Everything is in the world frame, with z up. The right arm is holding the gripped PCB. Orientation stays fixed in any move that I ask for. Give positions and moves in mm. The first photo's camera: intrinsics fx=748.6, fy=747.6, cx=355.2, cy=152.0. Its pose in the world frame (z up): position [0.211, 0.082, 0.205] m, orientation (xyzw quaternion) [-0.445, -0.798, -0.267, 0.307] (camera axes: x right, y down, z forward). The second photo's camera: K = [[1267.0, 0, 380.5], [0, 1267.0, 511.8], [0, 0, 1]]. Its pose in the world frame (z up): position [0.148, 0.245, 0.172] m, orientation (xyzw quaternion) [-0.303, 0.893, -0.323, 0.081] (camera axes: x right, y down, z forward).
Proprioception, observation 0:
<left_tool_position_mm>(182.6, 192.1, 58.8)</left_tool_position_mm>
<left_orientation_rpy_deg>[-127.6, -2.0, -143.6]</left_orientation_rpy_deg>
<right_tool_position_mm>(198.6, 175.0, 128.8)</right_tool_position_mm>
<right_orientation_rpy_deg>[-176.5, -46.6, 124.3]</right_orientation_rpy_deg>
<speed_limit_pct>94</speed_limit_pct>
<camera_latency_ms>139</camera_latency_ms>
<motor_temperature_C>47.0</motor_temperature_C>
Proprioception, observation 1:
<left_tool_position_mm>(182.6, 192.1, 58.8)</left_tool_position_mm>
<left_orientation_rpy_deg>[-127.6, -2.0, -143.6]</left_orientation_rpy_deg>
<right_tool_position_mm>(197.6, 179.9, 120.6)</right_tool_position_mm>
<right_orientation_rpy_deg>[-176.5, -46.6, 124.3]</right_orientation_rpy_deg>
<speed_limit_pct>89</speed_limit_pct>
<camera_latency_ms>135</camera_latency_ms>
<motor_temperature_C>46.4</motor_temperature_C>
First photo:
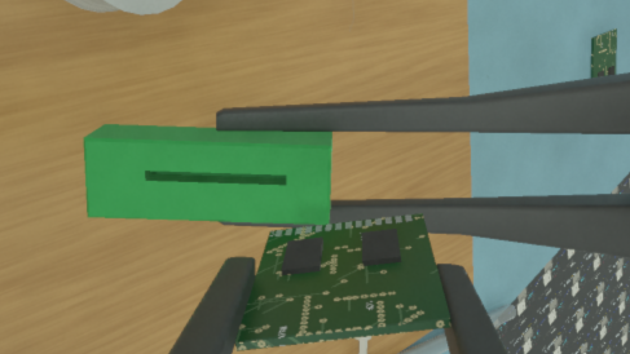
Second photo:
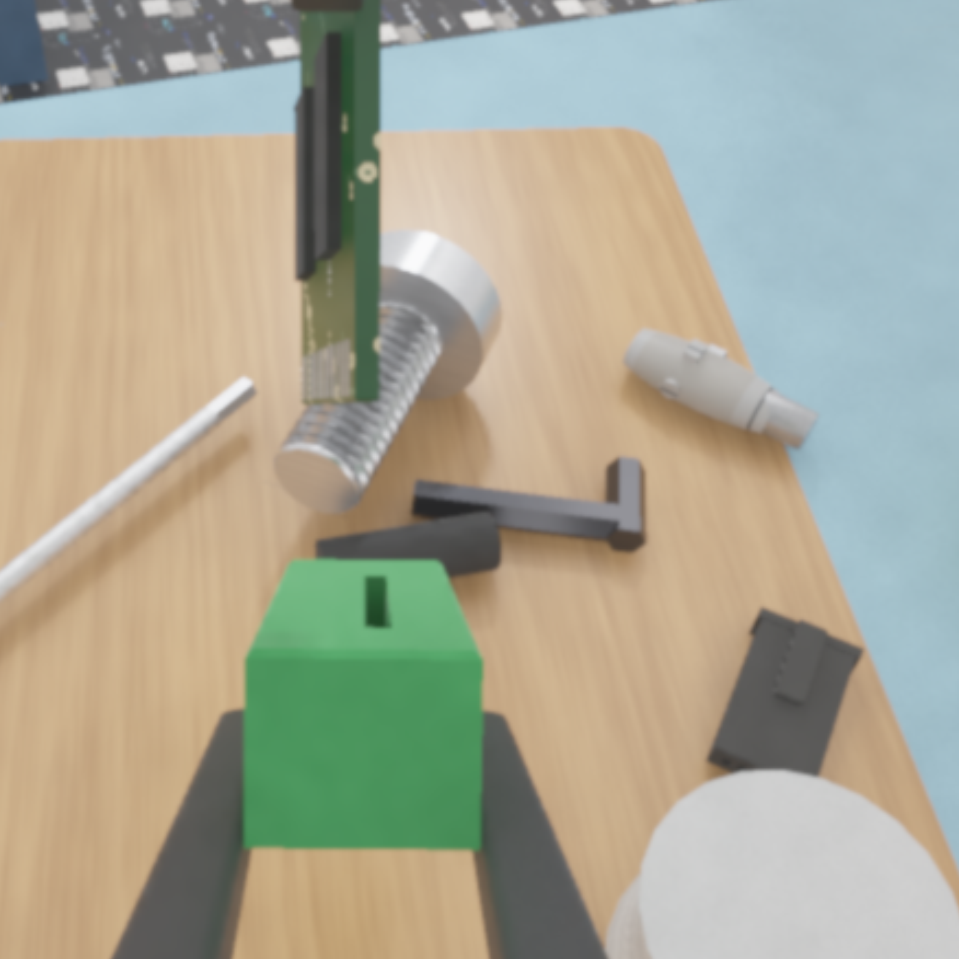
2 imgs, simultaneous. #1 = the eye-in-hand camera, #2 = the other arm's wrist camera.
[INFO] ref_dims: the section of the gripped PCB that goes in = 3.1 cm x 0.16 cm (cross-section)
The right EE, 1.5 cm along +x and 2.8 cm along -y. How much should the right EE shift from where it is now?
(15.0, -28.0, 0.0)
